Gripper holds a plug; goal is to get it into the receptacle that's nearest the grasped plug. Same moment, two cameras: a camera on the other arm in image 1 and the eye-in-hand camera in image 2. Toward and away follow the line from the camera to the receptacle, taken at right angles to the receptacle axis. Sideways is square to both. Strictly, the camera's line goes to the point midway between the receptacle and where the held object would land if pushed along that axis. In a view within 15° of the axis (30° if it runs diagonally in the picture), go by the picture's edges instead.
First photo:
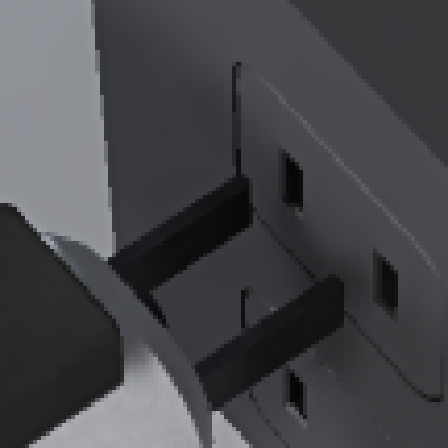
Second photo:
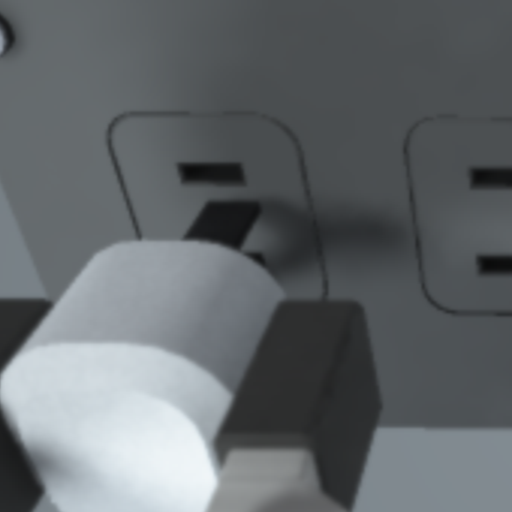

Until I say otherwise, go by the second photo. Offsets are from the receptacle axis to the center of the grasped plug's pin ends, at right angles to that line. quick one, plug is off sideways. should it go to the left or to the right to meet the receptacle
to the left
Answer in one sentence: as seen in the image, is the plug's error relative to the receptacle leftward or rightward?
Its error is rightward.
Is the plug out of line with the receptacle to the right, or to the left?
right
